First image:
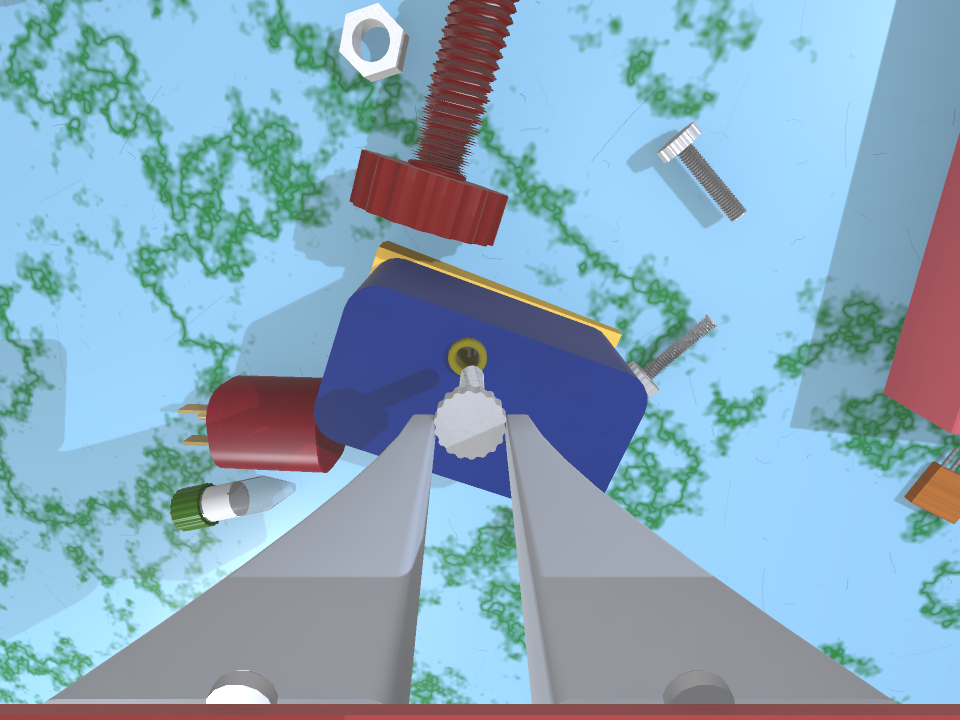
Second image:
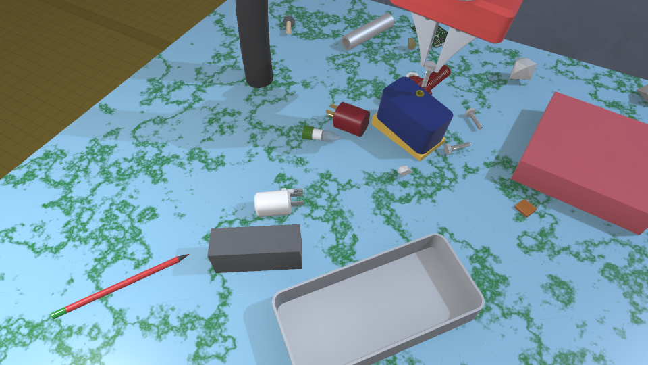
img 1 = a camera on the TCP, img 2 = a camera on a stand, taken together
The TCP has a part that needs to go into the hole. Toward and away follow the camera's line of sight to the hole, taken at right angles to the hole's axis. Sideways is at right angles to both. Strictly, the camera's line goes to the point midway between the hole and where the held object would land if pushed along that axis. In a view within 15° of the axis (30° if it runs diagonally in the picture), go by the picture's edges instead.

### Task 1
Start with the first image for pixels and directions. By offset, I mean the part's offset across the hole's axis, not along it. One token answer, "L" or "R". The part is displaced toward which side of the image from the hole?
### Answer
R
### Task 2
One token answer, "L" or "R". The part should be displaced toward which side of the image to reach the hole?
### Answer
L
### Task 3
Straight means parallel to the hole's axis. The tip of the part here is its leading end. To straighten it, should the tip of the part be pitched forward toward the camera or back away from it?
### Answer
The tip should be pitched forward toward the camera.
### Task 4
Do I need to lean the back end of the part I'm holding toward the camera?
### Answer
No.
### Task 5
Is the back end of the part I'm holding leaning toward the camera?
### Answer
Yes.
